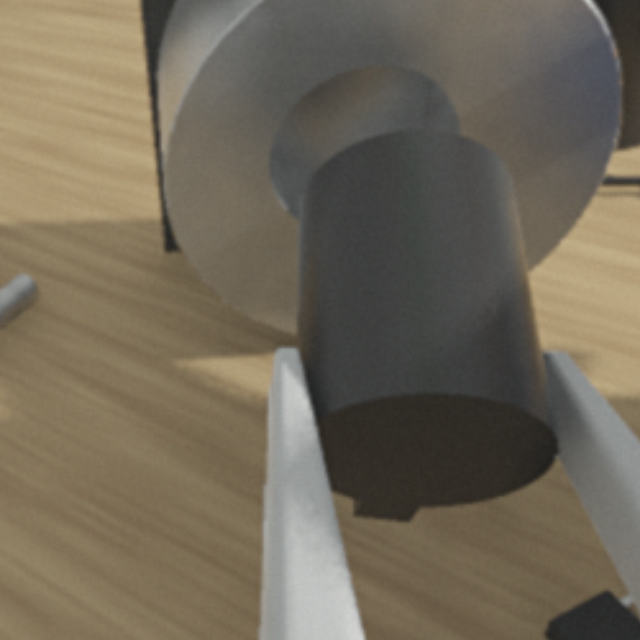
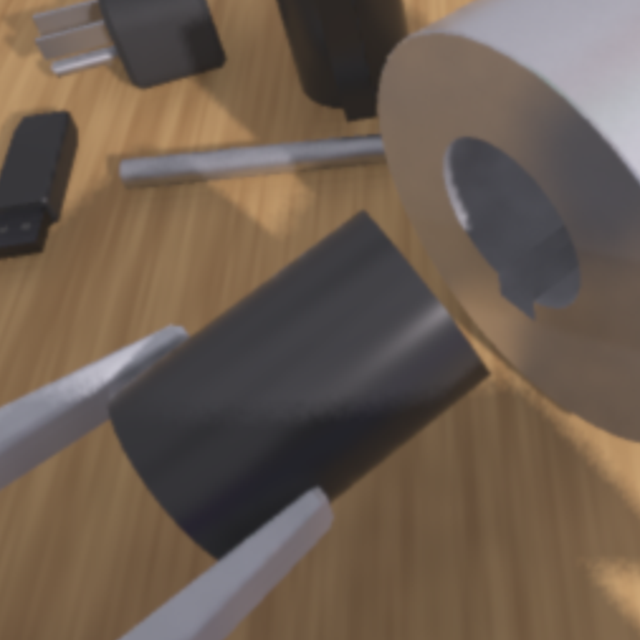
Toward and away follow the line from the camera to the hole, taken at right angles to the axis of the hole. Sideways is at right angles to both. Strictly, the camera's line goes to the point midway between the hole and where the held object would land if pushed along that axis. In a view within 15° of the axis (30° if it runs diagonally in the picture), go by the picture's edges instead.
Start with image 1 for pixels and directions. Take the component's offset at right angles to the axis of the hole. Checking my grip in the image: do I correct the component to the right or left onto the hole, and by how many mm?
Left, 2.4 mm
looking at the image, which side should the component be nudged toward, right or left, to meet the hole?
left
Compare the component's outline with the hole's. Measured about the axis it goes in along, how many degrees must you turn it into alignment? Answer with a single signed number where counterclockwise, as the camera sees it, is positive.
+7 degrees
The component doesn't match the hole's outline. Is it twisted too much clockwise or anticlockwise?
clockwise
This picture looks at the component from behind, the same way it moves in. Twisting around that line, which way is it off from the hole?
Clockwise.
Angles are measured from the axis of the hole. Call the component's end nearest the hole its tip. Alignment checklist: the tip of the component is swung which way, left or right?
right
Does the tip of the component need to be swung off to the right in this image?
No.
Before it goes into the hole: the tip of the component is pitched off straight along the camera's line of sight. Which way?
Toward the lens
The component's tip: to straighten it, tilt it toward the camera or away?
Away, by 10°.
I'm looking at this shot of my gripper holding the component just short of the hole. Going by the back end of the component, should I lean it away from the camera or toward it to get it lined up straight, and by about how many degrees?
Toward the camera, 10°
